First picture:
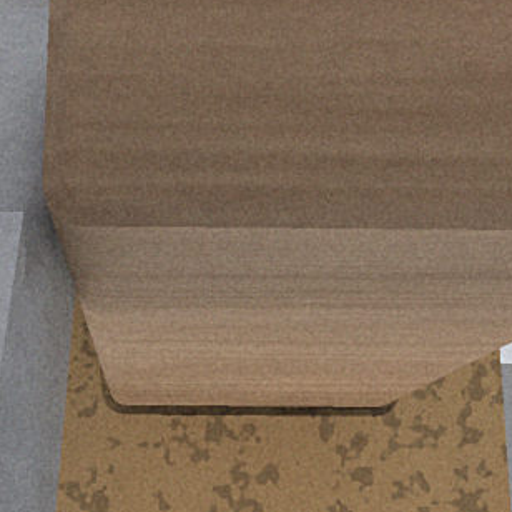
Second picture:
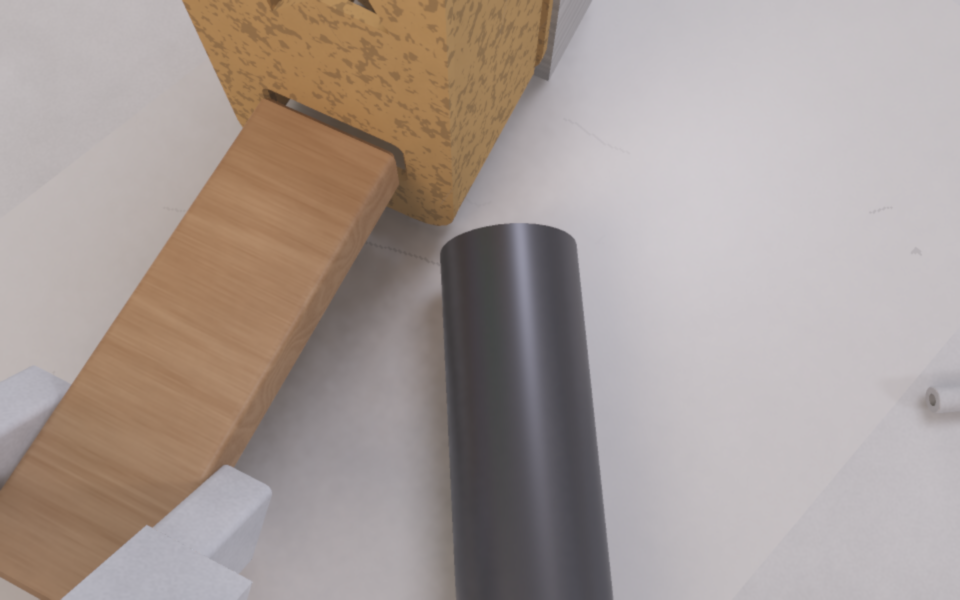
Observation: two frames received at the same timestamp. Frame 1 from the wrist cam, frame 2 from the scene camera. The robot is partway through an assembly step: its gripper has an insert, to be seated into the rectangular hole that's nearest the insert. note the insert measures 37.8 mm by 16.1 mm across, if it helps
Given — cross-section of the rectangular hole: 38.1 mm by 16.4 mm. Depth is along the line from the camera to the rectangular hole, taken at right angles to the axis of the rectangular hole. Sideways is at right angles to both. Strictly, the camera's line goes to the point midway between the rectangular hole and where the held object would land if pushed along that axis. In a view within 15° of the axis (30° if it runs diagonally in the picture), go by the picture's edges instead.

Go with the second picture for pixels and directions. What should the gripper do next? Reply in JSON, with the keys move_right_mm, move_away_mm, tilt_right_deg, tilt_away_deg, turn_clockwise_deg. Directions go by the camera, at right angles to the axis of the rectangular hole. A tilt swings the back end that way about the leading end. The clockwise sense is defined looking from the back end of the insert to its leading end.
{"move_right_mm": 0.1, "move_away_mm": 0.1, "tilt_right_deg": 0, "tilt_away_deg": 0, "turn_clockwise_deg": 0}

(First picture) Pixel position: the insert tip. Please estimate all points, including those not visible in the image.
[250, 344]

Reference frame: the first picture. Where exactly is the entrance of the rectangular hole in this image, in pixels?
[249, 344]

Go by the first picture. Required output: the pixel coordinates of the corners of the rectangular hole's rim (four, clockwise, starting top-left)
[110, 282], [387, 285], [393, 408], [107, 406]

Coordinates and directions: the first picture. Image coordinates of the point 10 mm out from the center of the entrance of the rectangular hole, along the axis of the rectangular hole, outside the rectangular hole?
[254, 335]

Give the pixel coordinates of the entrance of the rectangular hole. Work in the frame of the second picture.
[335, 136]

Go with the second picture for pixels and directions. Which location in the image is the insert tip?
[333, 139]

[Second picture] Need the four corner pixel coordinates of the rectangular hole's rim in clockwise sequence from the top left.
[263, 88], [400, 149], [404, 181], [277, 123]

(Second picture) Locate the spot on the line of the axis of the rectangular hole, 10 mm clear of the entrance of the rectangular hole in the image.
[316, 167]

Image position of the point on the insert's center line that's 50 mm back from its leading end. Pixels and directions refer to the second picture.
[229, 306]

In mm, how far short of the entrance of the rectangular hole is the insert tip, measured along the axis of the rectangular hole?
1.1 mm

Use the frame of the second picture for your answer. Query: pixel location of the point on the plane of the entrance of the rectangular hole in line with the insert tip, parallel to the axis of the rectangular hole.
[335, 135]

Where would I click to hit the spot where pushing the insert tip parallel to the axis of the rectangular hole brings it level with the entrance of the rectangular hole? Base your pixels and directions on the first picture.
[250, 345]

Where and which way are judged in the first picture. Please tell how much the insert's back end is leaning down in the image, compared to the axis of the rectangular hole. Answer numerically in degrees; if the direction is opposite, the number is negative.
0
